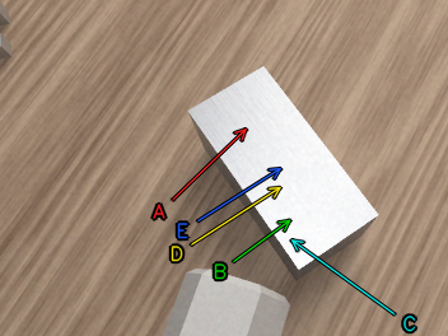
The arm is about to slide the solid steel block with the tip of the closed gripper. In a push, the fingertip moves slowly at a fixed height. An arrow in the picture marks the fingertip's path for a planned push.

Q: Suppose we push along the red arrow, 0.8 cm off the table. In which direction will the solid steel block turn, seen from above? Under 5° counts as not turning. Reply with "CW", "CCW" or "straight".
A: CW
